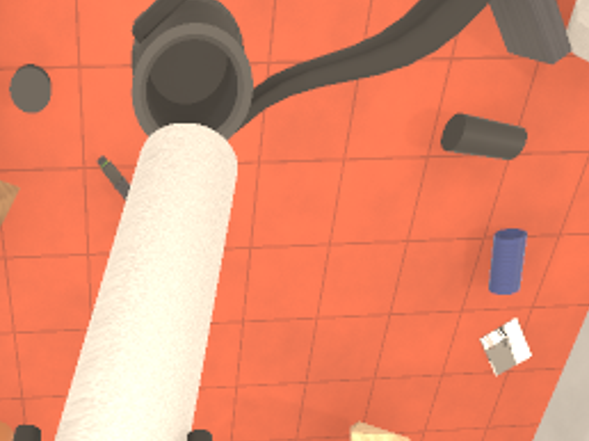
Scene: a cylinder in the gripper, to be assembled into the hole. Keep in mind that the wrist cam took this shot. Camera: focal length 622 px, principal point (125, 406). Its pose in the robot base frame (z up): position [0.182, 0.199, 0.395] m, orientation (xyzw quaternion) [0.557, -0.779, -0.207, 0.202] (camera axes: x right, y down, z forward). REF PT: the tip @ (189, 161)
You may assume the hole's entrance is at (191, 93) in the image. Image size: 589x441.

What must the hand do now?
Swing the cylinder's tail end 13° right and 18° toward the camera, pivoting on its tip. Move the cylinder 2.6 mm right and 8.0 mm toward the camera. Then push it straight in.
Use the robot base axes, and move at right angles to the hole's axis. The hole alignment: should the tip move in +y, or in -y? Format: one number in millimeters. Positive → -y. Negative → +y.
3.4
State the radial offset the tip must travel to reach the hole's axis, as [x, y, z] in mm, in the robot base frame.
[7.6, -3.4, 1.2]
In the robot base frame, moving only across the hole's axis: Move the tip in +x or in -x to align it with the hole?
+x
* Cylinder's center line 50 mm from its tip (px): (150, 325)
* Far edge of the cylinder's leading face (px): (196, 194)
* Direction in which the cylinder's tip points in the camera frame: [0.21, -0.85, 0.48]
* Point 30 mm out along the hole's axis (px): (196, 128)
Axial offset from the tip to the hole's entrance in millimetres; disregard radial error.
Hard to tell when looking along the axis: roughly 12 to 32 mm. A side view would help.
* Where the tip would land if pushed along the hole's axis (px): (185, 126)
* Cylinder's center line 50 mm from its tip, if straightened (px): (198, 259)
